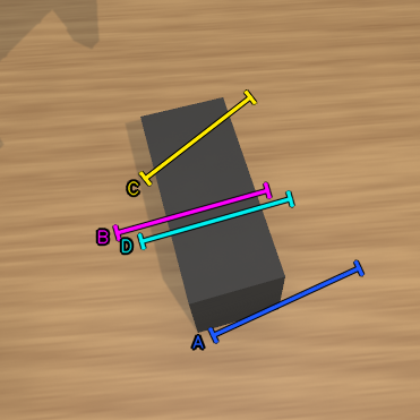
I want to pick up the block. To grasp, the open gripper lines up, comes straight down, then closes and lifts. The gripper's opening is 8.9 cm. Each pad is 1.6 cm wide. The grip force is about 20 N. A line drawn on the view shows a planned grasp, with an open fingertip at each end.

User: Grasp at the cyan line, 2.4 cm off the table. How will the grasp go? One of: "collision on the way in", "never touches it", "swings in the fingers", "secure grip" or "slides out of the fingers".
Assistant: secure grip
